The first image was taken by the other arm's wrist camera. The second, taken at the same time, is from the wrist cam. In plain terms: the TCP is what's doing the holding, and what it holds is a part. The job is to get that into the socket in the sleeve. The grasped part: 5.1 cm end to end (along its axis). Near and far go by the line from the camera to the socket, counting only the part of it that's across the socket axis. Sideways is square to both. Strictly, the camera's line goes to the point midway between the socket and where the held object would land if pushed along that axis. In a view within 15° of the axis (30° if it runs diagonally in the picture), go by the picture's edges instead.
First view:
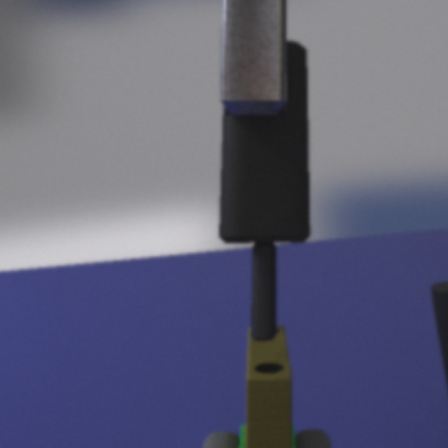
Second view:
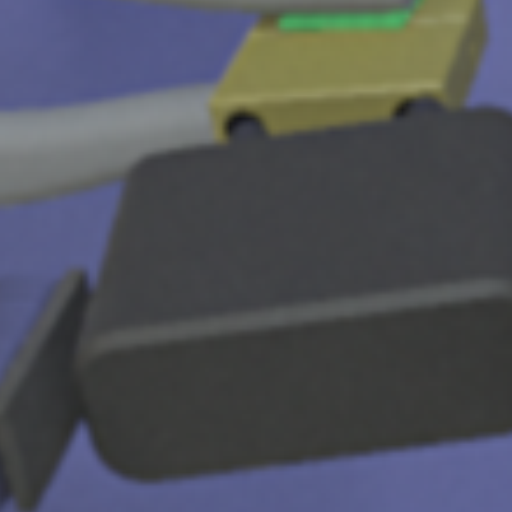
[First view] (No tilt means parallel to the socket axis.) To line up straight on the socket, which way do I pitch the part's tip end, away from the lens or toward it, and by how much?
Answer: Away from the lens, 10°
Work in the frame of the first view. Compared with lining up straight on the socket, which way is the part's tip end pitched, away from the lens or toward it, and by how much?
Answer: Toward the lens, 10°
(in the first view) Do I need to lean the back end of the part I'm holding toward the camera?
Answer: Yes.
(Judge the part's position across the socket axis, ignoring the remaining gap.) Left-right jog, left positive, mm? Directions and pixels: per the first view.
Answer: -0.9 mm
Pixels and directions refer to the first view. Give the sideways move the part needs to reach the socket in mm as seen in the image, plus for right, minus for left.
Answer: +0.9 mm
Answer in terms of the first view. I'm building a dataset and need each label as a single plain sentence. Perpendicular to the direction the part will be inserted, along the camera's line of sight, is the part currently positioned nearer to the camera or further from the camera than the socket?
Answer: It is positioned further from the camera.
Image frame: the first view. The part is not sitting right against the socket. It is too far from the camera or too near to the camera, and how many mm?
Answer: Too far from the camera, by 1.8 mm.
